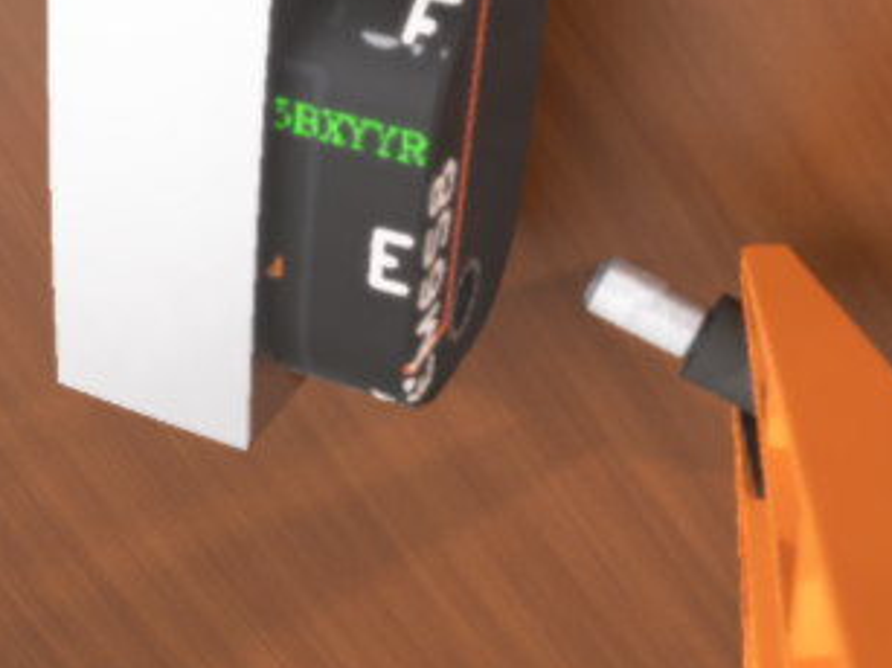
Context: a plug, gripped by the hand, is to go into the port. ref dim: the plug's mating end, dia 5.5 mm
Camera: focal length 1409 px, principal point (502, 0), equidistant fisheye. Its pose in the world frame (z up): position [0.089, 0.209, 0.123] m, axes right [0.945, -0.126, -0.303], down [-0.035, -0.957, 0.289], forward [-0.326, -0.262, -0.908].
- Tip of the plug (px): (593, 278)
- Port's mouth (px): (463, 299)
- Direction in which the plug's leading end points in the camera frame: [-0.88, -0.45, 0.15]
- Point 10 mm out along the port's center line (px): (570, 328)
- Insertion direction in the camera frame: [-0.95, -0.21, 0.25]
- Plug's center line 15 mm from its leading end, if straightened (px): (756, 319)
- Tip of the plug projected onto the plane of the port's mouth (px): (481, 249)
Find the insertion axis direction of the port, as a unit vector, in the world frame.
[-0.97, 0.25, 0.00]
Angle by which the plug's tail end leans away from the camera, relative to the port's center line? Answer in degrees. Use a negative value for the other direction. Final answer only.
8.3
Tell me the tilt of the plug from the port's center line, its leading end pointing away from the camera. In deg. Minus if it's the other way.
-8.3
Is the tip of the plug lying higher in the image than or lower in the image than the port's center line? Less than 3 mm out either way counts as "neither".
Higher
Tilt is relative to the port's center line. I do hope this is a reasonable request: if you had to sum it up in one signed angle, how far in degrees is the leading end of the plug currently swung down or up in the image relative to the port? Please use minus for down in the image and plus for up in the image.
+13.1°
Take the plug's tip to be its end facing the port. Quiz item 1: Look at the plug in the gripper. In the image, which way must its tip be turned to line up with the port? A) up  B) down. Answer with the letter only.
B
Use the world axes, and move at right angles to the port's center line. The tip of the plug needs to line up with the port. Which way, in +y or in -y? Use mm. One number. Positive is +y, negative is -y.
-3.0
